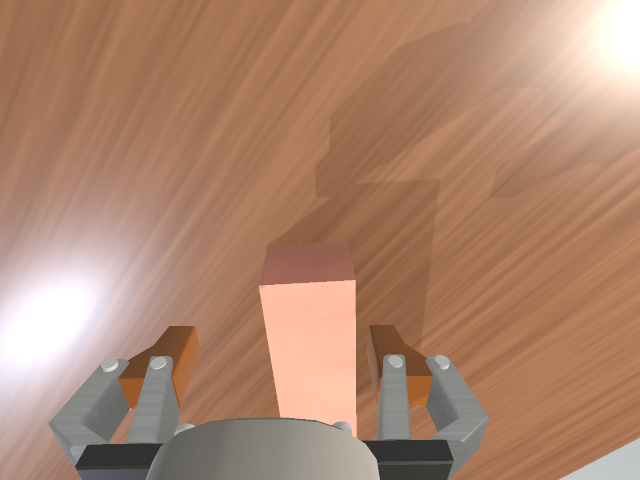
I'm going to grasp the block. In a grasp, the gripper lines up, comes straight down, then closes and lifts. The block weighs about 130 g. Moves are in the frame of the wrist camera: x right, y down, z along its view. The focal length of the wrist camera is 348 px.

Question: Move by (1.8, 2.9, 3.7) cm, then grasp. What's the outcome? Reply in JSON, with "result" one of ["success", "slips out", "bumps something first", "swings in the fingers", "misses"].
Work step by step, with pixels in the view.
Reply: Open fingertips: (262, 378) and (394, 377)
Their height above the table: 3.0 cm
Way in: clear.
The fingers overlap it by 0.3 cm from their tips.
Width at the pads: 3.8 cm
Once gripped, the pads press on it head-on.
Weight: about 130 g
Center of mass: (315, 356), 0.1 cm horizontally from the middle of where it's gripped
The pads can hold that.
Answer: {"result": "success"}
